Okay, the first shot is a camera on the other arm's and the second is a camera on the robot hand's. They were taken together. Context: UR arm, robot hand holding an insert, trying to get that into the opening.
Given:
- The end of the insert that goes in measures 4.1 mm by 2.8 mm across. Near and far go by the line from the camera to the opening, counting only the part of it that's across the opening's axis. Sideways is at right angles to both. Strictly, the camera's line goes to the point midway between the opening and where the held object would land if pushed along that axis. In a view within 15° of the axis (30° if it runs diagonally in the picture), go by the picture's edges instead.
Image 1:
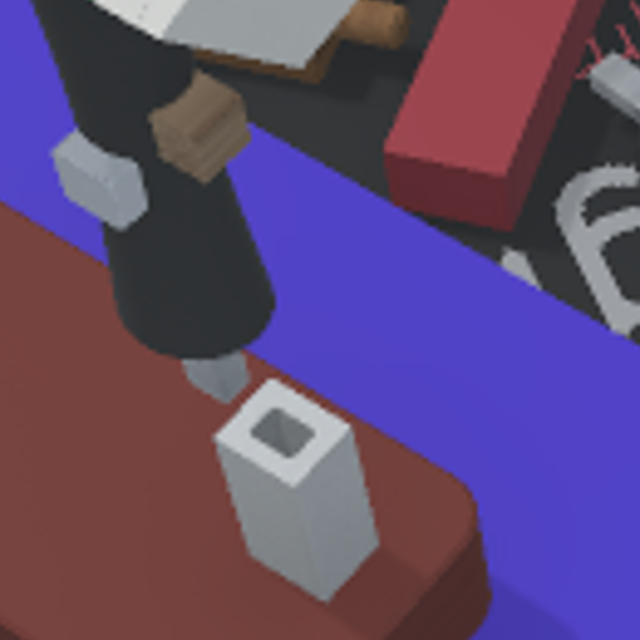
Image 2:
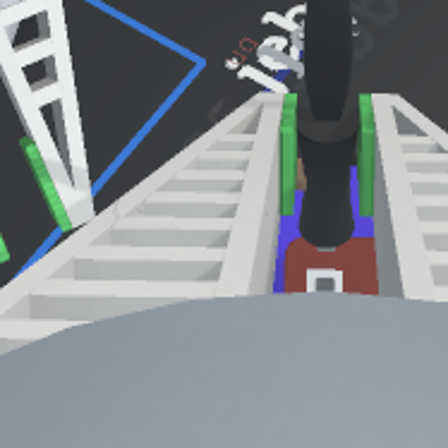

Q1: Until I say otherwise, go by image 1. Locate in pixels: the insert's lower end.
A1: x=219, y=380
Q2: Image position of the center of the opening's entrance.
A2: x=282, y=431
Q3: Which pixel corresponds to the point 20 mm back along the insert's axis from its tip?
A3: x=170, y=213
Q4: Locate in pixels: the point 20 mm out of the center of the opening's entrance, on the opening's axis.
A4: x=240, y=277
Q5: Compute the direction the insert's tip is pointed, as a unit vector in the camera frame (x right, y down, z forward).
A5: [-0.04, 0.55, 0.83]
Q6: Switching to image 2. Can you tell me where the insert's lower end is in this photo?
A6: x=326, y=245
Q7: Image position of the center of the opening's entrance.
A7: x=324, y=284
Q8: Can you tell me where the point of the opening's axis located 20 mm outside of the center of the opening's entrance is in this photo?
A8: x=325, y=248
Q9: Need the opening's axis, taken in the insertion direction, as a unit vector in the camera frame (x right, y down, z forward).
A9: [0.01, 0.58, 0.82]
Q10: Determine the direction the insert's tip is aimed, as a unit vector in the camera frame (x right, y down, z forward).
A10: [0.02, 0.58, 0.82]
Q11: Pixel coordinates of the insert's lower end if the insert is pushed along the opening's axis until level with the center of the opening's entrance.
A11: x=325, y=266
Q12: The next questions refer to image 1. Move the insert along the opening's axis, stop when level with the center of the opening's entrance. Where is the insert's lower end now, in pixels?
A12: x=245, y=468
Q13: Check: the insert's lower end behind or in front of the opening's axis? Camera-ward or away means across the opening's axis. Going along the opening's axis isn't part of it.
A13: In front
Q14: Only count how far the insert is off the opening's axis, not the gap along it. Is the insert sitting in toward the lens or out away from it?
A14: in
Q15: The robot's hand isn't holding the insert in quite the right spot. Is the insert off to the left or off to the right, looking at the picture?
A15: It's off to the left.
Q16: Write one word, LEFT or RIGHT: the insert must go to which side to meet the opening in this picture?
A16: RIGHT
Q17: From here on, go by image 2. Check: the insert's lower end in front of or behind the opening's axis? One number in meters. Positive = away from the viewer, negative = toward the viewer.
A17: 0.0042
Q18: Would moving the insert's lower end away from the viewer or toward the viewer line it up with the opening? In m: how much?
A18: 0.0042 m toward
